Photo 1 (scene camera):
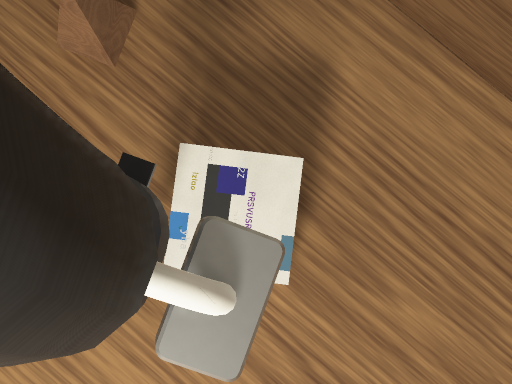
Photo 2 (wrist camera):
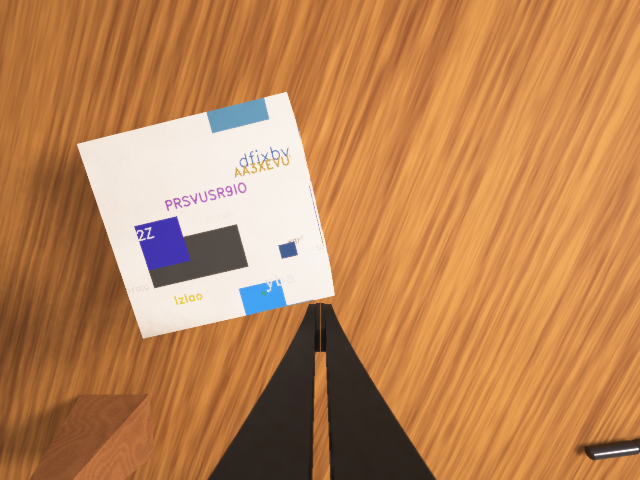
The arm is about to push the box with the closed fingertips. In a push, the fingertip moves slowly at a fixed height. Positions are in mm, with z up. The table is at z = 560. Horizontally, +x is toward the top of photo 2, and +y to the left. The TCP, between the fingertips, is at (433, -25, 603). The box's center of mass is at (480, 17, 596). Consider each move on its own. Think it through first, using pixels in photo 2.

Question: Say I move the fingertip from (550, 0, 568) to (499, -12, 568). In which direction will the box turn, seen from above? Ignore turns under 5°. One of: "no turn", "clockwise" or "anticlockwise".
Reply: Center of mass: (236, 216)
Path: (274, 85) to (297, 179)
Looking along the push, its line passes 32 mm left of the center of mass.
Pushing on the left turns it clockwise.
Answer: clockwise

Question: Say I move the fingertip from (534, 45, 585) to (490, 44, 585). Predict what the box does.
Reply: Center of mass: (236, 216)
Path: (181, 106) to (188, 194)
Looking along the push, its line passes 27 mm right of the center of mass.
Pushing on the right turns it counterclockwise.
Answer: It slides, and turns counterclockwise by about 20° (seen from above).

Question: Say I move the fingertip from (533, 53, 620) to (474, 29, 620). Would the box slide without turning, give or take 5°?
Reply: Center of mass: (236, 216)
Path: (120, 85) to (191, 232)
Looking along the push, its line passes 13 mm right of the center of mass.
Pushing on the right turns it counterclockwise.
Answer: No

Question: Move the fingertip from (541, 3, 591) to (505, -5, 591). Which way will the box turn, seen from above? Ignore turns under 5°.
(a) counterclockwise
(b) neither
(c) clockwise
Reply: Center of mass: (236, 216)
Path: (260, 88) to (279, 164)
Looking along the push, its line passes 27 mm left of the center of mass.
Pushing on the left turns it clockwise.
Answer: c

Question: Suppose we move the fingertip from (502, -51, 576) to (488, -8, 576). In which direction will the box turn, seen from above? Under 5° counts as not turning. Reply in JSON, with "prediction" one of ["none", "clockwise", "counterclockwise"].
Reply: Center of mass: (236, 216)
Path: (365, 173) to (290, 198)
The line of the push goes through the center of mass.
That leaves almost no lever to turn it.
Answer: {"prediction": "none"}
